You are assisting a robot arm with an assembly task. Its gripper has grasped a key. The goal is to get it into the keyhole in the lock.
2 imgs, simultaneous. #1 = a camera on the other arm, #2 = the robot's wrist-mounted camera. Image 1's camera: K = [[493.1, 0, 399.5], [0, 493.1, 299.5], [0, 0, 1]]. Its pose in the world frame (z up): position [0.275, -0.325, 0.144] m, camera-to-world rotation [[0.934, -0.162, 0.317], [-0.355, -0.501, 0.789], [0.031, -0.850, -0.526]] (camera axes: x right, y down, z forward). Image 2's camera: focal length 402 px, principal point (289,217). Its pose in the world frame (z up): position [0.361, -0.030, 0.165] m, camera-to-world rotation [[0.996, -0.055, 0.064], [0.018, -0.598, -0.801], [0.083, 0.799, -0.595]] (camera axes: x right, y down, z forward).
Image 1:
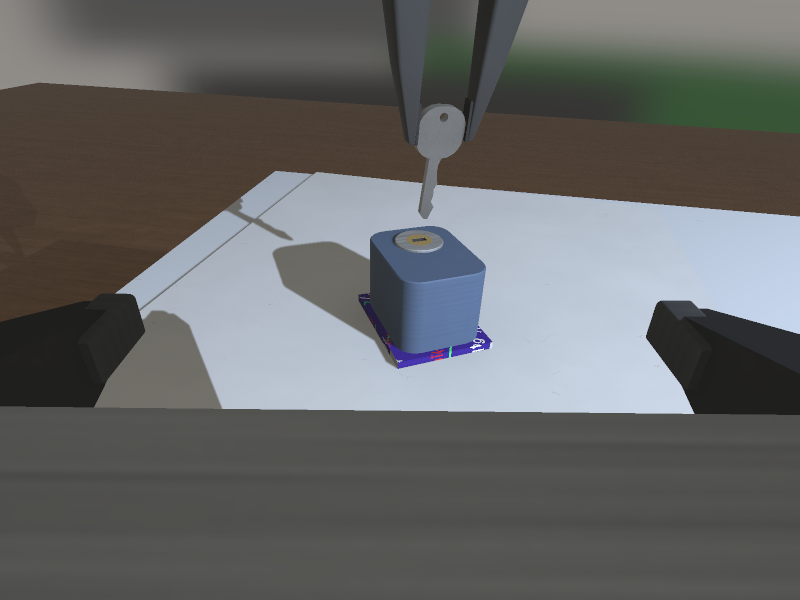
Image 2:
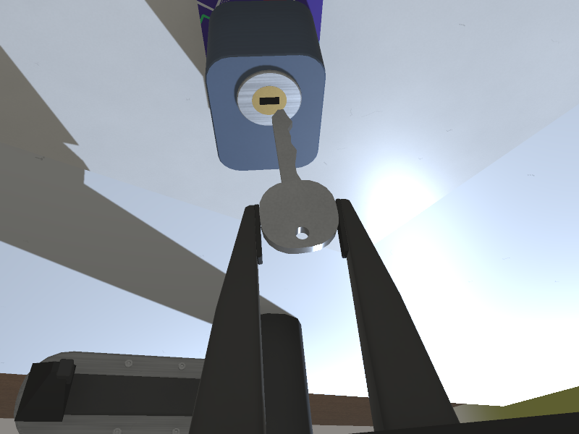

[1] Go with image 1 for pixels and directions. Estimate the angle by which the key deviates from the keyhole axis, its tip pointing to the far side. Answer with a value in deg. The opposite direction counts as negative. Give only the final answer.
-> 5

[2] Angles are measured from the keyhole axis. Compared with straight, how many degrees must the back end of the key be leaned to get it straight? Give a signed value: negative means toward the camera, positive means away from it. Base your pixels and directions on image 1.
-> +5°

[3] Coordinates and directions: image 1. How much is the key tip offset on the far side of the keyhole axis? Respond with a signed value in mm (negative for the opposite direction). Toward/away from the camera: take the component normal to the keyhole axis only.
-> 3.9

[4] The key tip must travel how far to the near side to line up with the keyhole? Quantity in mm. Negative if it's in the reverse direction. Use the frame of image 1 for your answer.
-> 3.9

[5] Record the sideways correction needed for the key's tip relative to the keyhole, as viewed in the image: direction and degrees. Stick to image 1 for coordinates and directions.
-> Right, 6°

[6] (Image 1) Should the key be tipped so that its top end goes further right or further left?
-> left
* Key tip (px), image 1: (424,217)
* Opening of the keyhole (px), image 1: (419,239)
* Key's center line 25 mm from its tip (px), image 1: (432,168)
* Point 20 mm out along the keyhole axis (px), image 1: (421,200)
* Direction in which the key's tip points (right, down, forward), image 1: [-0.13, 0.79, 0.60]
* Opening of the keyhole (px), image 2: (269,100)
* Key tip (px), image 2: (280,112)
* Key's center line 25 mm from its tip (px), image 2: (290,170)
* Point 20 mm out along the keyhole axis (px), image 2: (272,138)
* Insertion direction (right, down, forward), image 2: [-0.08, -0.80, 0.60]
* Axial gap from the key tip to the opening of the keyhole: 10.1 mm
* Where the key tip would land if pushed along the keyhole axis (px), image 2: (278,94)
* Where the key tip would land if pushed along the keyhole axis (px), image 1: (423,236)

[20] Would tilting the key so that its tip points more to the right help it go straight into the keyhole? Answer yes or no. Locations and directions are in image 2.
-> yes

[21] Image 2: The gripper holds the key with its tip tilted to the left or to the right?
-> The tip is tilted to the left.

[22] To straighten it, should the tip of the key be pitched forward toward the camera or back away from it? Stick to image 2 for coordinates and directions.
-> The tip should be pitched back away from the camera.
